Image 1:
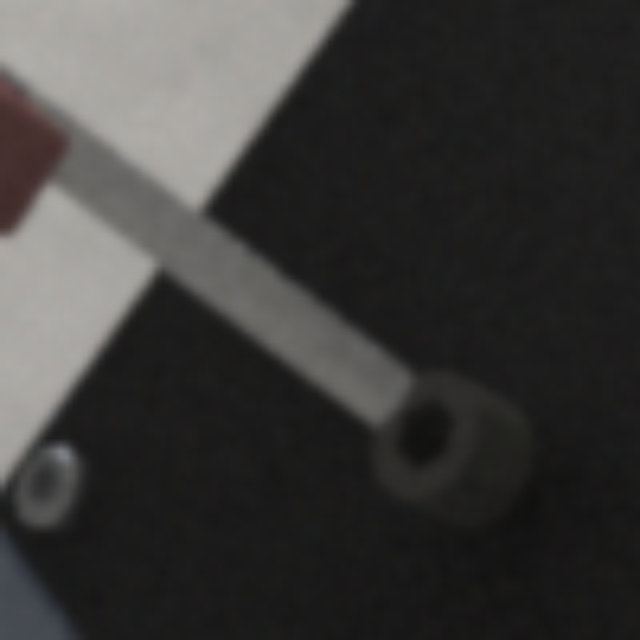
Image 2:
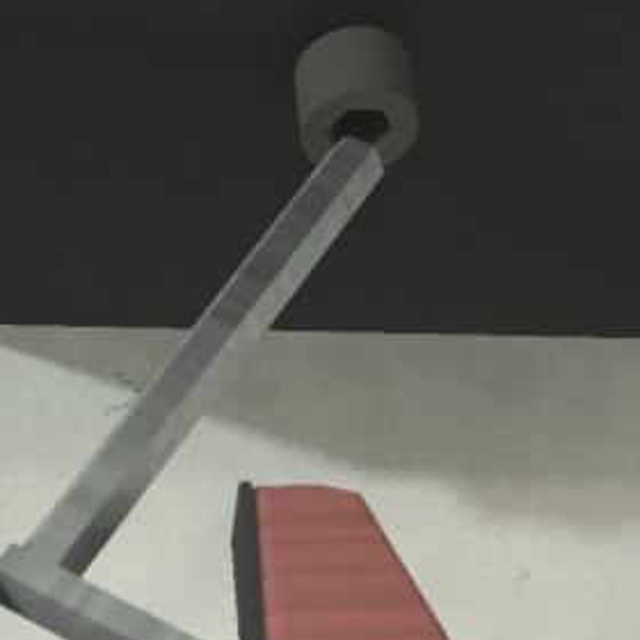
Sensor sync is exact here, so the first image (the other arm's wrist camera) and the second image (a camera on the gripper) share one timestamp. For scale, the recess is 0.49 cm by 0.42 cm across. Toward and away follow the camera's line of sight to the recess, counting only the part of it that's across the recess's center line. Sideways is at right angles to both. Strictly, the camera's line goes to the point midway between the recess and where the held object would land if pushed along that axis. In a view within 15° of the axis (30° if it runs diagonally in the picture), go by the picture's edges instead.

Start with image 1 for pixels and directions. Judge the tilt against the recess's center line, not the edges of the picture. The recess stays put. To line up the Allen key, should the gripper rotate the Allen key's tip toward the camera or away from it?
Rotate the tip 32° away from the camera.
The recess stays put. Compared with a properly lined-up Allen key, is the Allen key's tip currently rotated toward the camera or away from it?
The tip is rotated 32° toward the camera.
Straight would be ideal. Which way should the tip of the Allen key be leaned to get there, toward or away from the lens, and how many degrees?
Away from the lens, 32°
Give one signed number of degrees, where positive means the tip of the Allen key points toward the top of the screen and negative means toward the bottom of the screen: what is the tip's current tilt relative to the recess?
-8
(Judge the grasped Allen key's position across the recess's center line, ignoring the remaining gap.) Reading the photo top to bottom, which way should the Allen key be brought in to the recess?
Toward the bottom
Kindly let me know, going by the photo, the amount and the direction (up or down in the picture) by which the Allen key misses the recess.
Up, 0.9 mm
